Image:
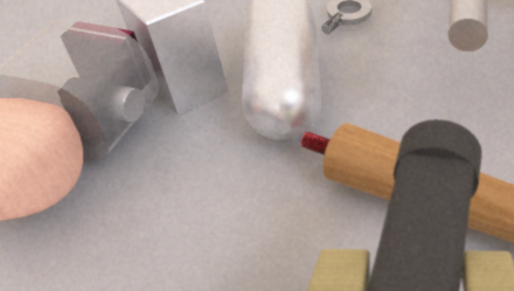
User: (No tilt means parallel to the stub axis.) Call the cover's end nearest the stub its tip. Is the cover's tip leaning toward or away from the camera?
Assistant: It's leaning away from the camera.
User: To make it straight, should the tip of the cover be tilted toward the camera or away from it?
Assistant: The tip should be tilted 3° toward the camera.
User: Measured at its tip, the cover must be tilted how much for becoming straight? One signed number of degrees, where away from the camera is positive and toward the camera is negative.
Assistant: -3°
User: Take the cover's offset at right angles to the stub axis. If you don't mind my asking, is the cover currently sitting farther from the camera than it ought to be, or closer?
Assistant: farther
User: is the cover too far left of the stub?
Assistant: yes
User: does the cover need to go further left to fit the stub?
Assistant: no
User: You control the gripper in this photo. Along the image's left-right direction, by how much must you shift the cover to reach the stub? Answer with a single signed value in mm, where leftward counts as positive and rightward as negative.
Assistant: -6.1 mm
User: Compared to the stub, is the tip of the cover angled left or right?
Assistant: Right.
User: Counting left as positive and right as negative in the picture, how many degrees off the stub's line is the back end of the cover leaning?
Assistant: 5°
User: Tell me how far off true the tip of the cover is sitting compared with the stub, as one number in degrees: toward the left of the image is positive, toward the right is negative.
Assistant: -5°
